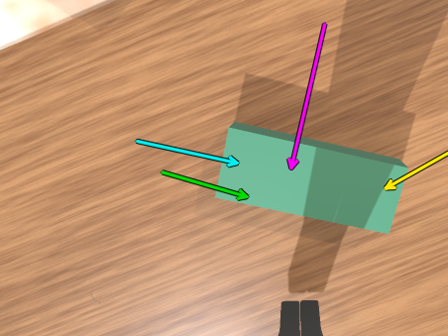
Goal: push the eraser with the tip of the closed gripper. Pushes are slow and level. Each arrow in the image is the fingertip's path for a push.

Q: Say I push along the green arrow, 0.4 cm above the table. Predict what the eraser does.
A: It slides, and turns counterclockwise by about 15° (seen from above).

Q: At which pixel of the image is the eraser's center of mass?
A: (311, 177)

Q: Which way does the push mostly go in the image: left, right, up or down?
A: right

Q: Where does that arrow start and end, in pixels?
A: From (162, 172) to (246, 196)
